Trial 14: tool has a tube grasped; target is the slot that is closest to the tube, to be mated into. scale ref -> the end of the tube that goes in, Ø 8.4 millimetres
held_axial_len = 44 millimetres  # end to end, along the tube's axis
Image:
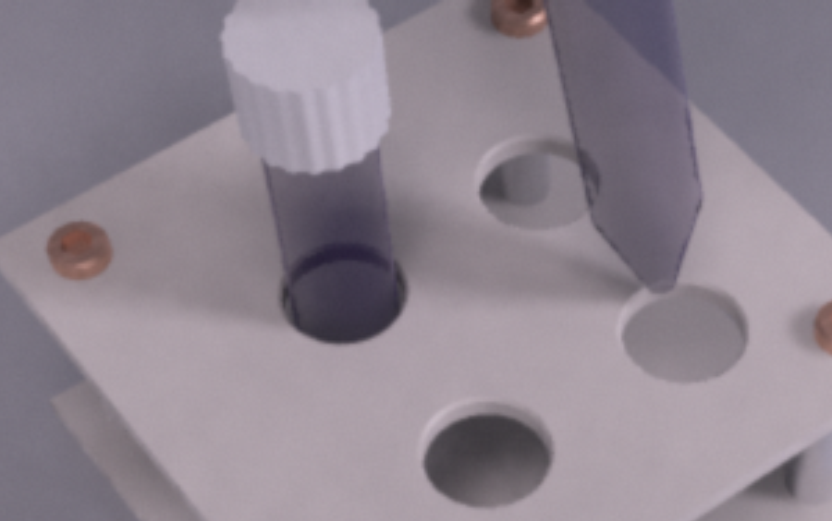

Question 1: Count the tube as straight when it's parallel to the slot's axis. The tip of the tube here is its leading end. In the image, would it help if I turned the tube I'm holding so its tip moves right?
No

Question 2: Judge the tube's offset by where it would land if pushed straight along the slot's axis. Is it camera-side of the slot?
No.

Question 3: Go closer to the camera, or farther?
Closer.

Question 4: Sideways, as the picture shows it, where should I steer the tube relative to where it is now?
Further right

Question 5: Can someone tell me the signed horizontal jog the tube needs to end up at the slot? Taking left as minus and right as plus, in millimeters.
+2.0 mm

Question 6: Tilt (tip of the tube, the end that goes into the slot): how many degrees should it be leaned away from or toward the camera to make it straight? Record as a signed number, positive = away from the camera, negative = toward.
8°
